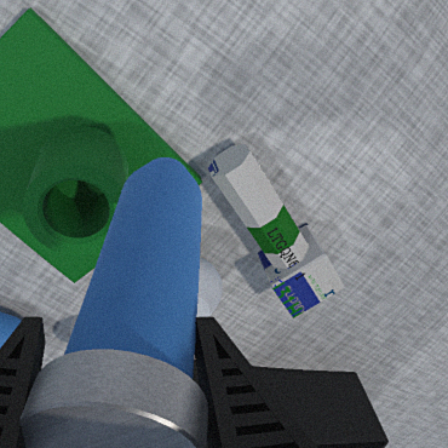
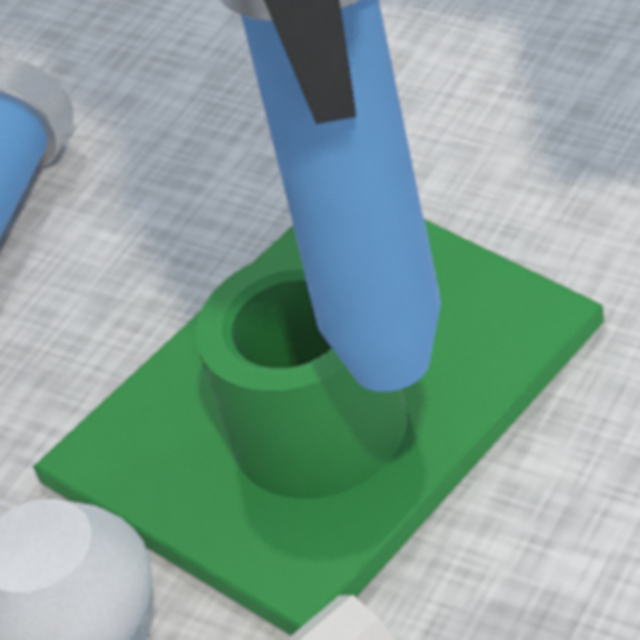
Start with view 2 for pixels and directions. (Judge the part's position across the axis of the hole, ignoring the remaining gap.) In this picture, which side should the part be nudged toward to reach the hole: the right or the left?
It should be nudged toward the left.
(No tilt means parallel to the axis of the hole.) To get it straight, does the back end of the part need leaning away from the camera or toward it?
Toward the camera
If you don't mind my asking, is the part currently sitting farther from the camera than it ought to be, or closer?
closer
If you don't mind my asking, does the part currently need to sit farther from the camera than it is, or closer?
farther
